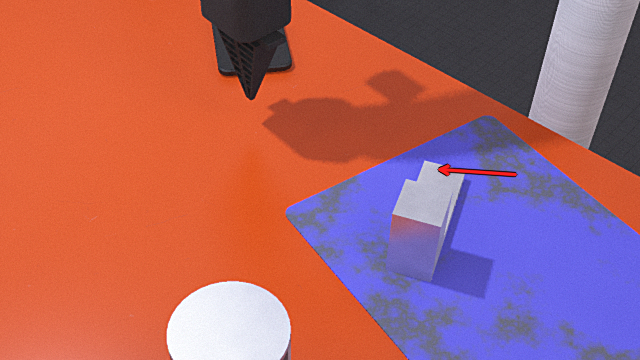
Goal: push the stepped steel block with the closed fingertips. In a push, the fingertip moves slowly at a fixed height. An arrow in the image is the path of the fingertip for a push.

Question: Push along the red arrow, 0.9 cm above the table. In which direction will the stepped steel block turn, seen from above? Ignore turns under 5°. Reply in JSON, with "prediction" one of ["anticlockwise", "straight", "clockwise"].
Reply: {"prediction": "anticlockwise"}

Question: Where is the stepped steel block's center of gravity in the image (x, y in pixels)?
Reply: (422, 223)
